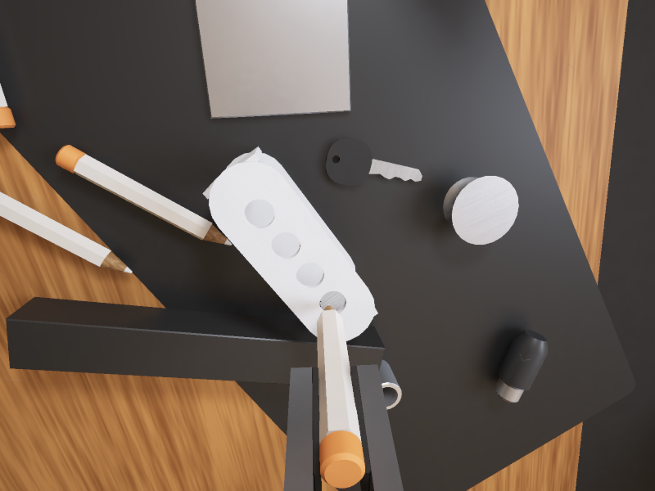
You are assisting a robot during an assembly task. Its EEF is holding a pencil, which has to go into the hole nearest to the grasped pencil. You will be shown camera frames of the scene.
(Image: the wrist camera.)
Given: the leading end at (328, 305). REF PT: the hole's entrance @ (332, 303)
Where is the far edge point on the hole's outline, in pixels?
(336, 314)

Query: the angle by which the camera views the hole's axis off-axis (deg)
28.6

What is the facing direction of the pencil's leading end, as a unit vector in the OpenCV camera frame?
[-0.04, -0.31, 0.95]

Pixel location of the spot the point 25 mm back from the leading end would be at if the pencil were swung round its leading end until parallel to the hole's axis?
(337, 334)

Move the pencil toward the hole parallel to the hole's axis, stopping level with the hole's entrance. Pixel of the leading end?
(328, 303)

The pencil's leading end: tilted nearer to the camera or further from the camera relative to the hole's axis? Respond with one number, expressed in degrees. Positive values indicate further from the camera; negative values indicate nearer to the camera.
2.0
